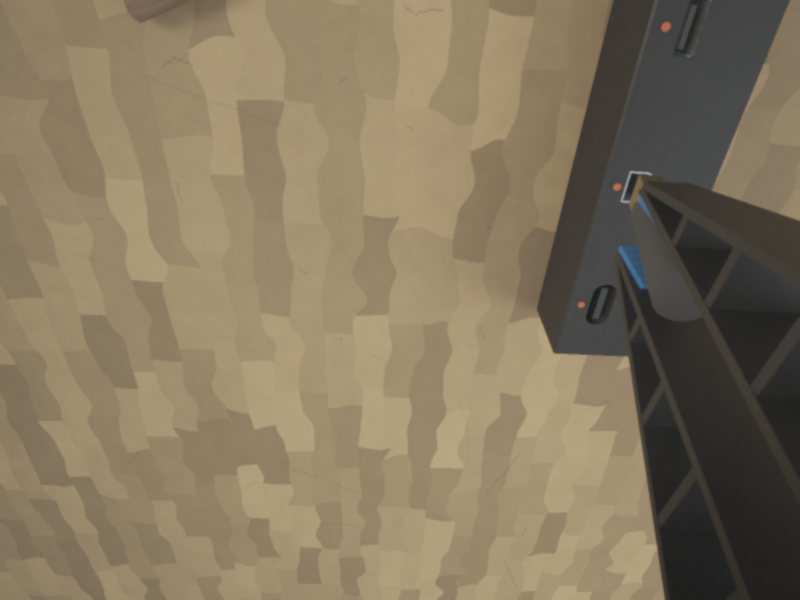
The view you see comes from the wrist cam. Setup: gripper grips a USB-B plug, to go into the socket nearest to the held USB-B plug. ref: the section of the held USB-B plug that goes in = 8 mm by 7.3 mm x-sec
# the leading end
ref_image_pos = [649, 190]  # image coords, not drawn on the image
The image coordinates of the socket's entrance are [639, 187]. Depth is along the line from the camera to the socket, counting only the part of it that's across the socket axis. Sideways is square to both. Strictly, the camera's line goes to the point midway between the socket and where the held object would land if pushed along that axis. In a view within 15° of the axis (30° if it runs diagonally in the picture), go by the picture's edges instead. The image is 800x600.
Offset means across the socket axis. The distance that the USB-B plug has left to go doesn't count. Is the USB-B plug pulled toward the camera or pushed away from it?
pulled
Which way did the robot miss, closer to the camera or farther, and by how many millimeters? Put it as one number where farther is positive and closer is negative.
-10.8 mm
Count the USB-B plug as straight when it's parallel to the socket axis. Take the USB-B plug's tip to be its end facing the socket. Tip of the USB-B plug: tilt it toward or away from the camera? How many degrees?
Toward, 9°
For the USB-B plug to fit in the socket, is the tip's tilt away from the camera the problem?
Yes
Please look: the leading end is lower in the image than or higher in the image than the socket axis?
Higher
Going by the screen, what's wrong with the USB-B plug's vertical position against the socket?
It's high
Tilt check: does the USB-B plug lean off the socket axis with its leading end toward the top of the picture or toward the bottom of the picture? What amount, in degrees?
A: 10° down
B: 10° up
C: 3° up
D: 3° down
B
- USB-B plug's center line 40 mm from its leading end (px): [679, 280]
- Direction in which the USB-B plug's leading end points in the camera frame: [0.23, -0.58, 0.78]
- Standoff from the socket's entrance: 20.8 mm
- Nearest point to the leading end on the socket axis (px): [671, 219]
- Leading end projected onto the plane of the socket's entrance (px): [619, 161]
